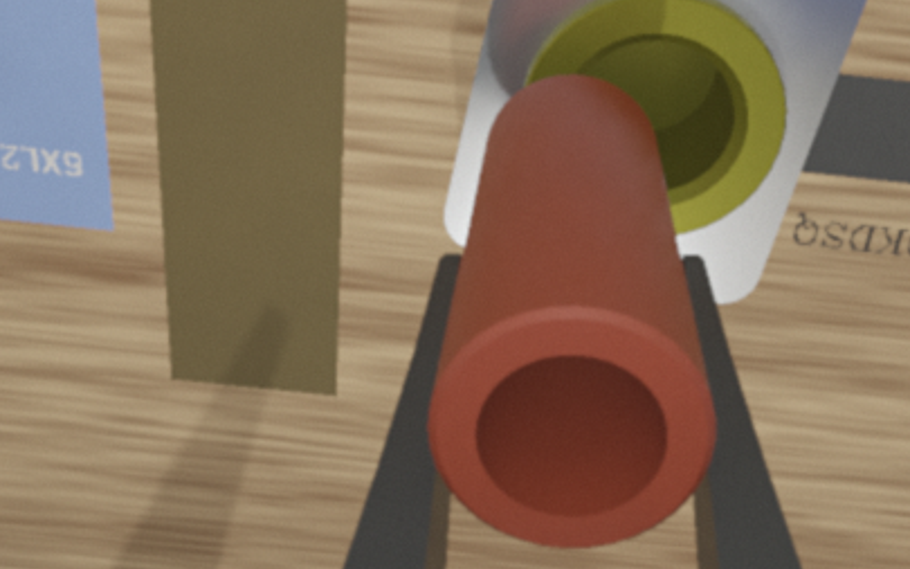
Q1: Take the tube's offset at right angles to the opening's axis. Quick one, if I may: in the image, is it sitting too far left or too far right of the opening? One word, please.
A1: left
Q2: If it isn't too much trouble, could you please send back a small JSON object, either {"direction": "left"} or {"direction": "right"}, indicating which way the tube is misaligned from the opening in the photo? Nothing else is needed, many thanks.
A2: {"direction": "left"}
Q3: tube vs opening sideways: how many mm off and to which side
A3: 13.6 mm, left
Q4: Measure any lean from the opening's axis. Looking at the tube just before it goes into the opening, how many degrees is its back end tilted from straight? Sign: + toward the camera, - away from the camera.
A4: +4.9°
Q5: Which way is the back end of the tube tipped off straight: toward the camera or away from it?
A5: The back end is tipped toward the camera.
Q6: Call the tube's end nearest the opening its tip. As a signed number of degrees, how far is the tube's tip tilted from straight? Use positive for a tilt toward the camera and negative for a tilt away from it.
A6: -4.9°
